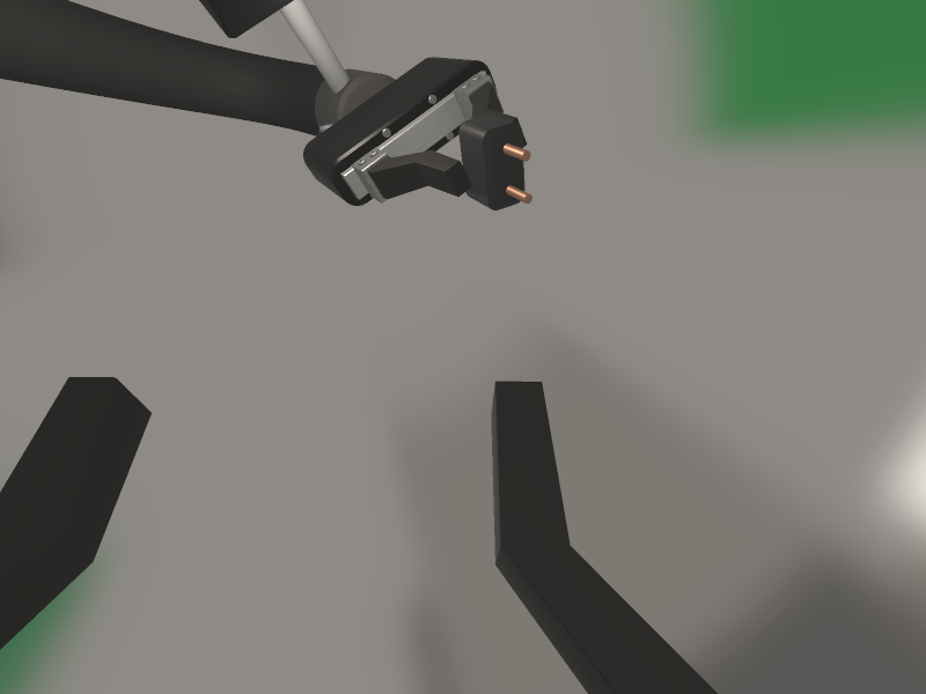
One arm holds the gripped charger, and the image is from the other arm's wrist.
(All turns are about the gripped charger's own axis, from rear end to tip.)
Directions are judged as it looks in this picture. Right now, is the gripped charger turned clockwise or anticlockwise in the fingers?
Clockwise

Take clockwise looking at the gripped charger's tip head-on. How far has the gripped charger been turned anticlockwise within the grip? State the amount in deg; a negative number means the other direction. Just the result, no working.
-19.2

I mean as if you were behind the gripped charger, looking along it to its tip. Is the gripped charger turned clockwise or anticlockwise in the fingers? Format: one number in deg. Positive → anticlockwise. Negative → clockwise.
+19.2
